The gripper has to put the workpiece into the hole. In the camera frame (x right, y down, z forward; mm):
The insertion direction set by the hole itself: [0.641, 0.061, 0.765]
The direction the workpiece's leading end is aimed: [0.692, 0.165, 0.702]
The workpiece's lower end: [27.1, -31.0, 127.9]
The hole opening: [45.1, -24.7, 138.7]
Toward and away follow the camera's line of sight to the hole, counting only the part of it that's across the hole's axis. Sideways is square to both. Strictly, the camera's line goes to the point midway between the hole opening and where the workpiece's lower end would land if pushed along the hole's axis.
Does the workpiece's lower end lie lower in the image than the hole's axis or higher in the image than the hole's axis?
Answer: Higher

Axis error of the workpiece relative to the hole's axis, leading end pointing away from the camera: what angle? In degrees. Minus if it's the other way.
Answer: -7

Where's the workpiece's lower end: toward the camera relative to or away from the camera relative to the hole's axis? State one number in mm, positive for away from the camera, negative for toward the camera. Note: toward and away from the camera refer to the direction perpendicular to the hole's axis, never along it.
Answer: +8.5

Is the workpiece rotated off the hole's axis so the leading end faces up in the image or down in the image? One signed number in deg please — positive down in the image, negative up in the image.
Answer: +3
